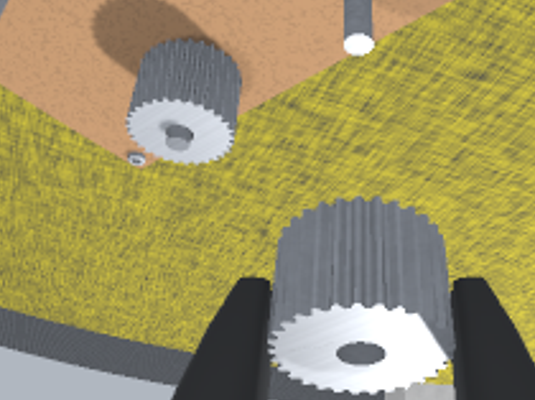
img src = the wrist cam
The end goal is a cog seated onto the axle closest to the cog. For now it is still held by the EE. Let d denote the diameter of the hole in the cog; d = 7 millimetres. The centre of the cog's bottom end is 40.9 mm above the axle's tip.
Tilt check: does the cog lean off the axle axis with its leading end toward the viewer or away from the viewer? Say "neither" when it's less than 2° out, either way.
away
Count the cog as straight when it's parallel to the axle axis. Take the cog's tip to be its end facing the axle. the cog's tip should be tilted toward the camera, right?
yes
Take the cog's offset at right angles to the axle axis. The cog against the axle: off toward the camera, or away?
away
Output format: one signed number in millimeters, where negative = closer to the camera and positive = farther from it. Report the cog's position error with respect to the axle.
4.4
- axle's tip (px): (358, 44)
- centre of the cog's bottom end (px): (361, 252)
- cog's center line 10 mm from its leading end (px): (361, 304)
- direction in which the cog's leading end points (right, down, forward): [0.00, -0.59, 0.81]
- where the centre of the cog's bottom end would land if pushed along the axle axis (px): (357, 60)
